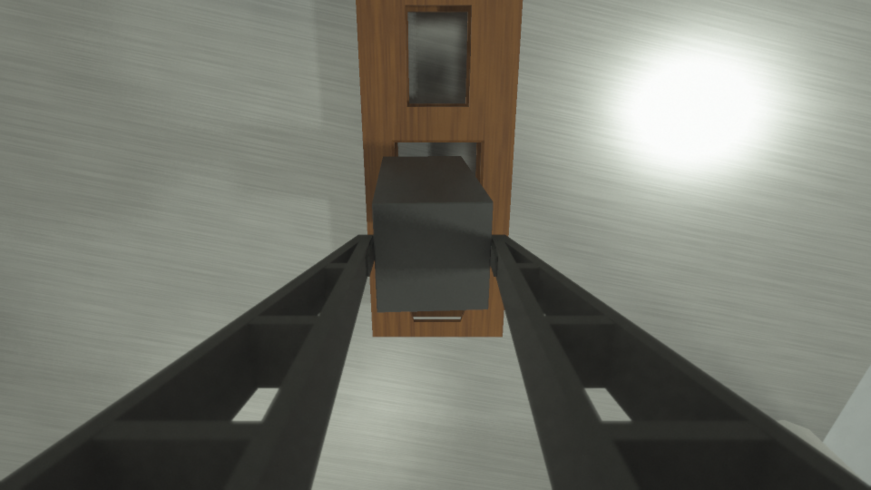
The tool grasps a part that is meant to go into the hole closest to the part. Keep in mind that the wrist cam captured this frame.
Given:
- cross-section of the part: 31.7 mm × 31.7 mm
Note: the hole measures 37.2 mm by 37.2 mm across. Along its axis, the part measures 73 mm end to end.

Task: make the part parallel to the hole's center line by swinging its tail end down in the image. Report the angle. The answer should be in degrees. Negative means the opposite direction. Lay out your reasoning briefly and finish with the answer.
Tip at (422, 194)
50 mm back along its center line: (428, 232)
If it were straight, that would be at (419, 232)
The difference has a component of 0.1 px up in the image
At about 2.98 px/mm, that's 0.1 / 2.98 = 0.0 mm
Its tail end leans asin(0.0 / 50) = 0° that way
Answer: 0

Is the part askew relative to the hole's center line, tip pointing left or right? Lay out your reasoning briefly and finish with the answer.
Tip at (422, 194)
50 mm back along its center line: (428, 232)
If it were straight, that would be at (419, 232)
The difference has a component of 9.2 px right
At about 3.14 px/mm, that's 9.2 / 3.14 = 2.9 mm
Its tail end leans asin(2.9 / 50) = 3° that way, so its tip points left
Answer: left

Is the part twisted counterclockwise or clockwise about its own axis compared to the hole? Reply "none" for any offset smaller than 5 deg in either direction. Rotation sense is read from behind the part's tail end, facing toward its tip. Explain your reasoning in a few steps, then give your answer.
Across its tip, its midline runs from (384, 194) to (460, 193)
Matched to the hole, that would run from (384, 194) to (460, 193)
So it's rolled about 0°
Answer: none
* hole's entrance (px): (437, 185)
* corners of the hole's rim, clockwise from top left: (394, 142), (481, 142), (478, 226), (396, 226)
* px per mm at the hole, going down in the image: 2.2
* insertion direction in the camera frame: [0.00, -0.35, 0.94]

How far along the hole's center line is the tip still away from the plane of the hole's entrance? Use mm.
Unclear from nearly end-on: probably 0 to 22 mm. A side view would help.
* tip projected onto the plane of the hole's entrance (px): (422, 188)
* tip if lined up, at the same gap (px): (438, 191)
